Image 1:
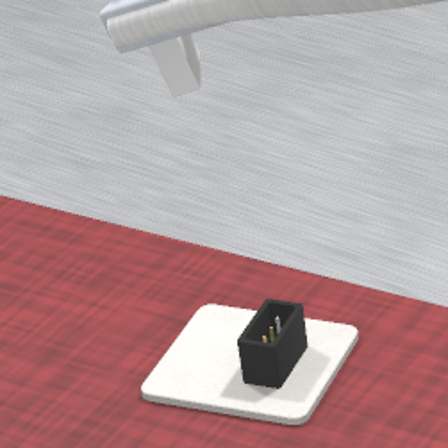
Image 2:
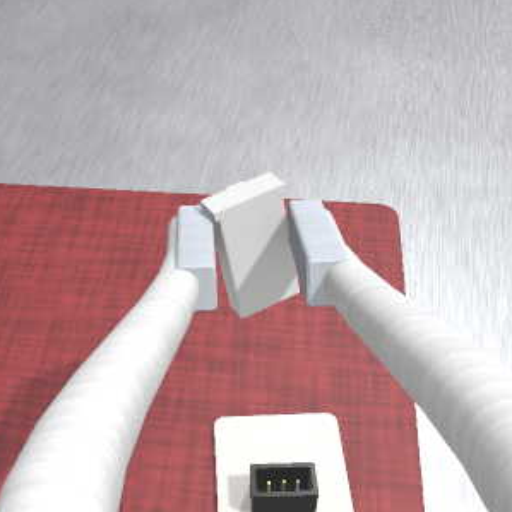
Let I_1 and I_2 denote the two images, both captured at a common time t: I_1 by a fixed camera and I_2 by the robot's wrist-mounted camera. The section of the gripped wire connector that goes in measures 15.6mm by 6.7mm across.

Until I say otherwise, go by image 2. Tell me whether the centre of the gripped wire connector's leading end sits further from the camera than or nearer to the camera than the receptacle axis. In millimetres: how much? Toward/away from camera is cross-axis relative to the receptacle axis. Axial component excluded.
further, 8.2 mm
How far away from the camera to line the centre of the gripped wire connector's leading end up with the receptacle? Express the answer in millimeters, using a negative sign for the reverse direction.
-8.2
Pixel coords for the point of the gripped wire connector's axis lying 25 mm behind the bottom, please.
[246, 209]
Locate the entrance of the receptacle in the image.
[283, 479]
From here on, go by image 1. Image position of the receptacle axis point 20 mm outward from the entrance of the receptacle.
[260, 254]
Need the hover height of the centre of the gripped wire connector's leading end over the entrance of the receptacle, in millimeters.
70.3 mm
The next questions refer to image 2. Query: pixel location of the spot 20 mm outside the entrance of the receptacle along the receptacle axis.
[286, 443]
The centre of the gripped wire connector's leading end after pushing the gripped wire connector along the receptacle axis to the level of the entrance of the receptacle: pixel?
[260, 451]
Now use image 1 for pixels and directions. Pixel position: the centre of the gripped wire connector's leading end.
[186, 75]
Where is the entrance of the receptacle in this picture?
[270, 322]
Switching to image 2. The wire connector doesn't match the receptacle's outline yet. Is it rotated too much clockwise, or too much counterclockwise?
It's rotated too much counterclockwise.
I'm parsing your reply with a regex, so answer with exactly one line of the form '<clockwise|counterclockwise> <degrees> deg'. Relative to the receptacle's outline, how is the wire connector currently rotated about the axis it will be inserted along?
counterclockwise 24 deg
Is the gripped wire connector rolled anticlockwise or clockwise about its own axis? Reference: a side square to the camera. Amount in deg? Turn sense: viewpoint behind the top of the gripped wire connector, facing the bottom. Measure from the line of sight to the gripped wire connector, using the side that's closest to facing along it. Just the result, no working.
anticlockwise, 21 degrees
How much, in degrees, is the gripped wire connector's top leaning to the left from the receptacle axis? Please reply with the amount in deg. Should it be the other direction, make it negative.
11
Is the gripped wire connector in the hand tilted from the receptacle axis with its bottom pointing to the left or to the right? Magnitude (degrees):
right, 11 degrees
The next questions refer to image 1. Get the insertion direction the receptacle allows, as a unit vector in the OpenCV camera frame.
[0.05, 0.78, 0.62]
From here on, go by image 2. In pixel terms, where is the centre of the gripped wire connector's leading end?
[265, 299]
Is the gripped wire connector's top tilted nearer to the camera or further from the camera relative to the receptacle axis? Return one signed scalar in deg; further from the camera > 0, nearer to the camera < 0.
10
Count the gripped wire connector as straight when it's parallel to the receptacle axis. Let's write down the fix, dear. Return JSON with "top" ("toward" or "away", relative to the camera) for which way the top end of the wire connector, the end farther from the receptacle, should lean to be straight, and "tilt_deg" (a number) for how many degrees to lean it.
{"top": "toward", "tilt_deg": 10}
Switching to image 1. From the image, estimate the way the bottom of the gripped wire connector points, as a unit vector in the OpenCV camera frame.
[0.29, 0.68, 0.67]
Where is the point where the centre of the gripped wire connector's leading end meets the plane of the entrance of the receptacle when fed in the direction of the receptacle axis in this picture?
[226, 331]
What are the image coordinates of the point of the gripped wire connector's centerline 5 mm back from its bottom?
[178, 57]
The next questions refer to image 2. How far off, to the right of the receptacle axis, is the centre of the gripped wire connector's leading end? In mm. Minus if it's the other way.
-7.4
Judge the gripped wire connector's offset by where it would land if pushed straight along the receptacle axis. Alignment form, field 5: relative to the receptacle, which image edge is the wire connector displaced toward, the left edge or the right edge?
Left edge
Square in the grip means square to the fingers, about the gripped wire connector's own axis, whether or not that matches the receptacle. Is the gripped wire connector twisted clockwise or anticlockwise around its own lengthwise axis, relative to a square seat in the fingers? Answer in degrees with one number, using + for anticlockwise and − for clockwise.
23
